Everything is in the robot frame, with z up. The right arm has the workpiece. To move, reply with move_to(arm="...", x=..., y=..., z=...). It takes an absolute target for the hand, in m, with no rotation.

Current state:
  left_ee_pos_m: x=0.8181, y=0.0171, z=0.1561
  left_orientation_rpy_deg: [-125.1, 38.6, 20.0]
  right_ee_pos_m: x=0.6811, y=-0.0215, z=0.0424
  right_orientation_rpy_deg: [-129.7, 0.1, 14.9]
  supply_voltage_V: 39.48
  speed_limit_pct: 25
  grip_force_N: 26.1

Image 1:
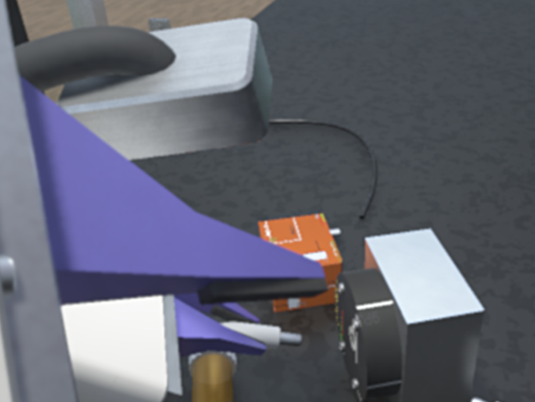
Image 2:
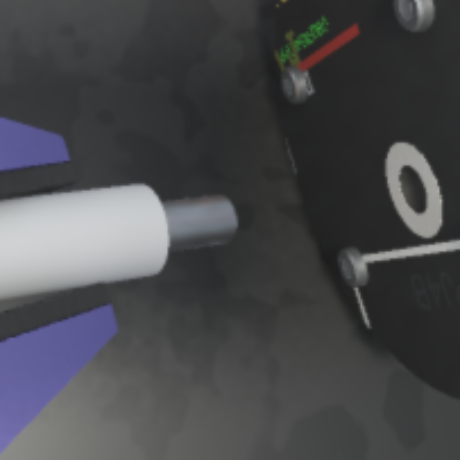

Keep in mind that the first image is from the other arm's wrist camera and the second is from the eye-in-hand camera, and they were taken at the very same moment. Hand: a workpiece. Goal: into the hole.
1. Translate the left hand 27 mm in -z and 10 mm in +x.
move_to(arm="left", x=0.8281, y=0.0171, z=0.1291)

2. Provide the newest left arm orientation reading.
[-125.1, 38.6, 20.0]
